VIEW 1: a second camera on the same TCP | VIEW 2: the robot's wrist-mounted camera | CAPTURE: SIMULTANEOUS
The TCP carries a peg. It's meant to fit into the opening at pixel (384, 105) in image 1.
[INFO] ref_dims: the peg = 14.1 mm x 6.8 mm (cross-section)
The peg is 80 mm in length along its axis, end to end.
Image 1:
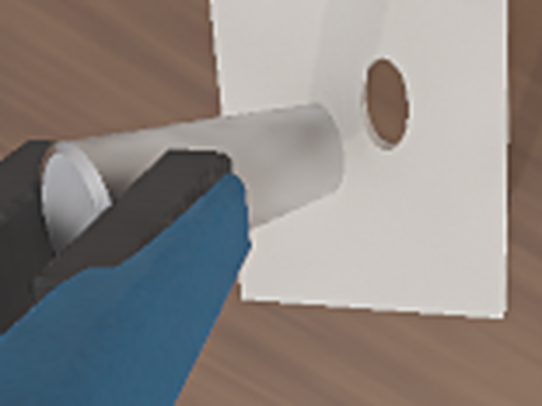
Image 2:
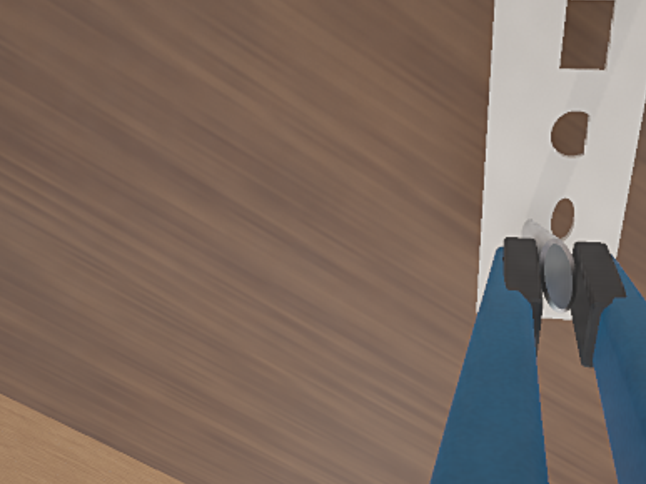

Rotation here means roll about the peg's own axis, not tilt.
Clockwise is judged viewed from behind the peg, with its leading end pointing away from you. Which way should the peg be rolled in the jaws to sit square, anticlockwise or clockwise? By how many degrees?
Clockwise, 12 deg
